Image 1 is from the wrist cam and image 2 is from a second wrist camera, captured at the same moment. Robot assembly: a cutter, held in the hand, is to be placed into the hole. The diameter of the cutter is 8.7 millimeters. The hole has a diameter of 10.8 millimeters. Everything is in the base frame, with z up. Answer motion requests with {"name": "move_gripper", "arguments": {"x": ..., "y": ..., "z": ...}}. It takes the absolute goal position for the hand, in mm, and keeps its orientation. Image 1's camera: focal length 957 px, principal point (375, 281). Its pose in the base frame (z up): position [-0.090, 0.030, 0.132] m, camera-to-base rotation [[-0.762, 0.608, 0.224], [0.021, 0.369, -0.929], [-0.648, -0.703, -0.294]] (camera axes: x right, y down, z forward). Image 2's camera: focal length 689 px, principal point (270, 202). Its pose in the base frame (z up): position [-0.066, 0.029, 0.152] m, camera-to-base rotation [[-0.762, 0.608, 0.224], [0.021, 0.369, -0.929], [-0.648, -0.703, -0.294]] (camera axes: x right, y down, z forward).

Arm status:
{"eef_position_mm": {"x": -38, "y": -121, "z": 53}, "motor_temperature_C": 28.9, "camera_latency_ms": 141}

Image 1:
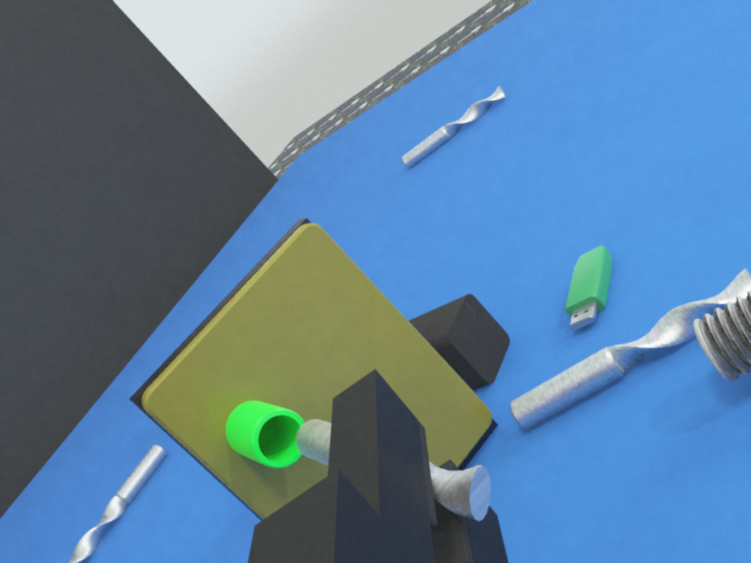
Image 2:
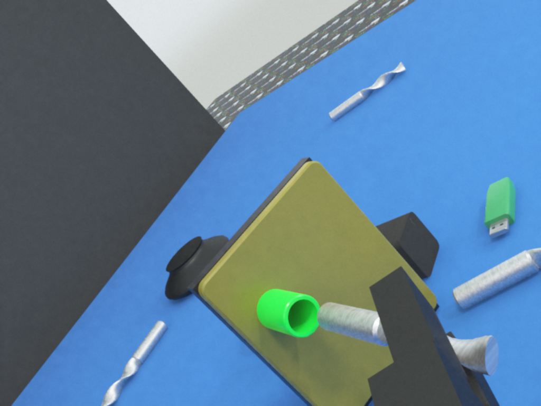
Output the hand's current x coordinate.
-38
